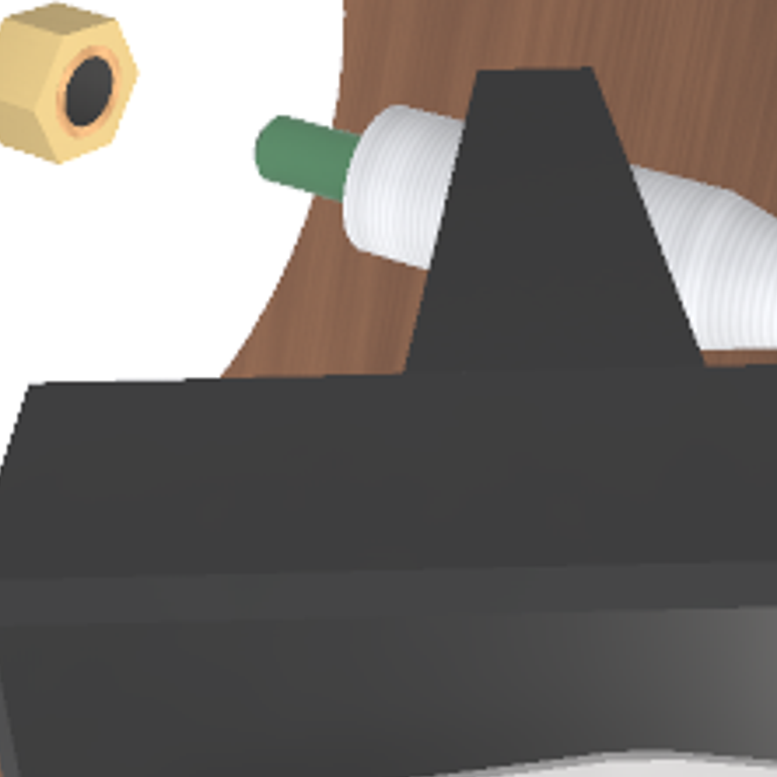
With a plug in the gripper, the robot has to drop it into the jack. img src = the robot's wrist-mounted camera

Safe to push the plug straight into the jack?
Yes. It's lined up and straight, so push it straight in.
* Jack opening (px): [88, 91]
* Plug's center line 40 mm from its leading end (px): [729, 274]
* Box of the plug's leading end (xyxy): [253, 122, 281, 168]
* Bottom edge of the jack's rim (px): [76, 126]
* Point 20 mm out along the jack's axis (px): [279, 151]
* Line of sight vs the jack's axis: 52°
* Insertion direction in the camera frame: [-0.87, -0.22, 0.45]
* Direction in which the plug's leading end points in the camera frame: [-0.88, -0.19, 0.44]
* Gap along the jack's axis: 18.6 mm
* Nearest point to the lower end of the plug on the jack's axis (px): [265, 147]
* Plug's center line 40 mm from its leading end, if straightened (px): [723, 289]
